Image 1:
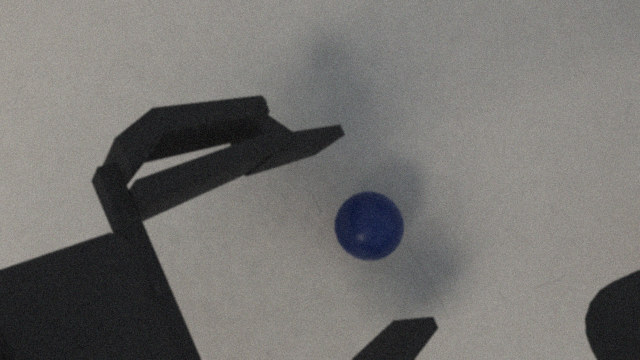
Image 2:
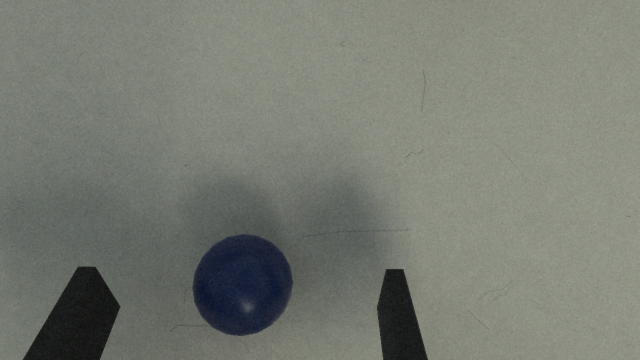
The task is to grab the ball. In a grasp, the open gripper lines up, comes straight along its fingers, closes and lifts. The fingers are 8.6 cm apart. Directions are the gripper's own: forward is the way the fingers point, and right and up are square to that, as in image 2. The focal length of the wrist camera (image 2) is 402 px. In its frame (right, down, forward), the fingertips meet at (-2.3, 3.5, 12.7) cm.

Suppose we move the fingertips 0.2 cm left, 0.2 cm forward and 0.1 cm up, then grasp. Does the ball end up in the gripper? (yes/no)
yes

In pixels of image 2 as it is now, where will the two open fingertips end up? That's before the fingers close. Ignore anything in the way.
(102, 281) and (373, 282)
